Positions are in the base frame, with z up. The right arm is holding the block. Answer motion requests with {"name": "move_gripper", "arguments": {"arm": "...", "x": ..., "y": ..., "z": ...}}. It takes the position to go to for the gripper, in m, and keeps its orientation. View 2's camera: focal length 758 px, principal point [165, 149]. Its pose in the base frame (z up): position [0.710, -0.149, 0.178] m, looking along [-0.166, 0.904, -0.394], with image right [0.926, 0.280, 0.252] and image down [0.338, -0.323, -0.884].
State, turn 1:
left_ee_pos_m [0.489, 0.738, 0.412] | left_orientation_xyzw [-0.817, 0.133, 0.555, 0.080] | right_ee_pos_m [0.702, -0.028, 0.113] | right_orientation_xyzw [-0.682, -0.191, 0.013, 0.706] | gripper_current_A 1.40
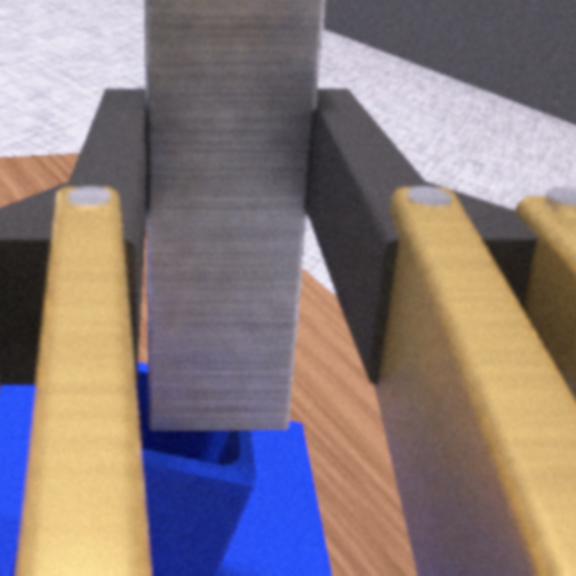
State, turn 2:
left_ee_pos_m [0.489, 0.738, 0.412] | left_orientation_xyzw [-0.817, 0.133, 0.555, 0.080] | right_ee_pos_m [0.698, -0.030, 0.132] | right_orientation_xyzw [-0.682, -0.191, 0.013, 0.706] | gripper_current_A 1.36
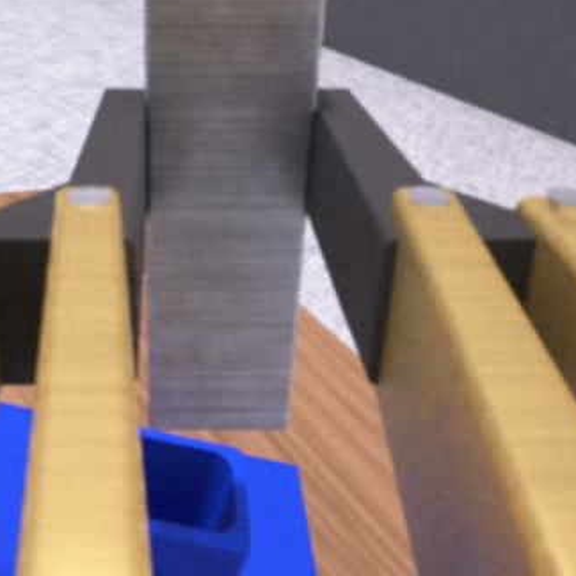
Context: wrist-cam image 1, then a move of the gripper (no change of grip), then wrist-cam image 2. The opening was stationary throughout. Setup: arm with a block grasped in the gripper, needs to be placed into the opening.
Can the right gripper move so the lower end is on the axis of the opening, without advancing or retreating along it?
{"name": "move_gripper", "arguments": {"arm": "right", "x": 0.692, "y": -0.030, "z": 0.132}}
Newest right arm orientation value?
[-0.682, -0.191, 0.013, 0.706]
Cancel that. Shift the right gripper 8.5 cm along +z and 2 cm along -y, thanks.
{"name": "move_gripper", "arguments": {"arm": "right", "x": 0.698, "y": -0.050, "z": 0.217}}
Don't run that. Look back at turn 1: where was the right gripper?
[0.702, -0.028, 0.113]
